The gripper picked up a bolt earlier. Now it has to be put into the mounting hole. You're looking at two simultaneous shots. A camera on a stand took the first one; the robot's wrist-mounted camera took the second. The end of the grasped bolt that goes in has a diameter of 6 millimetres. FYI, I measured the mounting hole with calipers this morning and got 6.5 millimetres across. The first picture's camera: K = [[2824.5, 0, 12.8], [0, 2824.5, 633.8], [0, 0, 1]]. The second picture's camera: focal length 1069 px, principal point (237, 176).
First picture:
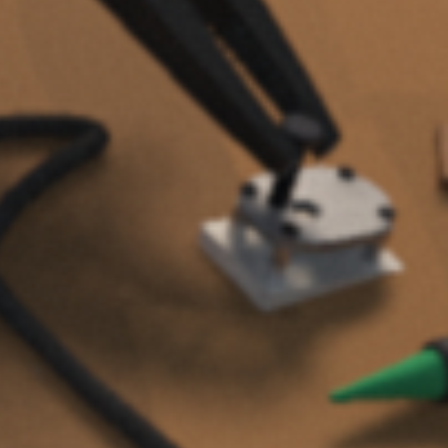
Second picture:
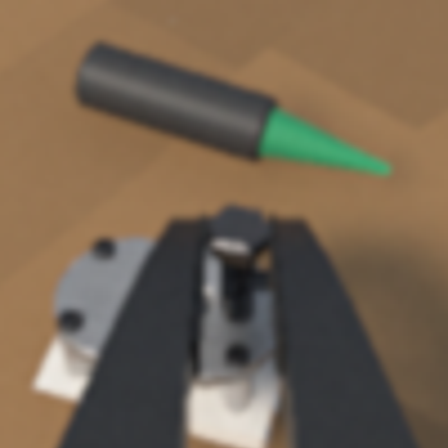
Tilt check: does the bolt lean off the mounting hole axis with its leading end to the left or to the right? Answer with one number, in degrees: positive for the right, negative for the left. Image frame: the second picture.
0

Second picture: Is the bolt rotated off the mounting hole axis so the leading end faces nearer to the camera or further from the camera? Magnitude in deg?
0°

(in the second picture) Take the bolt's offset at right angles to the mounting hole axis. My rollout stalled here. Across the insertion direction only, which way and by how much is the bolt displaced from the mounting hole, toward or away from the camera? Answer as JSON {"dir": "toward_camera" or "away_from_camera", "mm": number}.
{"dir": "toward_camera", "mm": 3.8}

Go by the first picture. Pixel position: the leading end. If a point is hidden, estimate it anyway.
(277, 204)

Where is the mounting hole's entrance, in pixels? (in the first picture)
(306, 208)

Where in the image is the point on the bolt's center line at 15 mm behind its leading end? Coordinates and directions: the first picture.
(294, 150)

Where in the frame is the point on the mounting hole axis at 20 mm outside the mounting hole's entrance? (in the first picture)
(330, 136)

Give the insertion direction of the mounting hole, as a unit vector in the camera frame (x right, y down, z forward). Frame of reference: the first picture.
[-0.21, 0.73, 0.65]

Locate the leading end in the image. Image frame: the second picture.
(238, 312)

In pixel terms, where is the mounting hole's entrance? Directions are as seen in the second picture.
(194, 301)

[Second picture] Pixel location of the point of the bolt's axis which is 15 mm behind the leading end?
(238, 252)

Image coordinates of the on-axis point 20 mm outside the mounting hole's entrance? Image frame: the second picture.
(191, 221)

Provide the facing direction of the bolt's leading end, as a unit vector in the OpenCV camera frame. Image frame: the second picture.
[0.00, 0.72, 0.69]

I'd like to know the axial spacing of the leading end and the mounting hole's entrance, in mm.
1.6

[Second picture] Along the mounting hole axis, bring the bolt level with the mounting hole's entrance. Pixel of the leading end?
(238, 318)

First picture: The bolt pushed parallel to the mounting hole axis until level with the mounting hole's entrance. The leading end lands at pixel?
(275, 209)
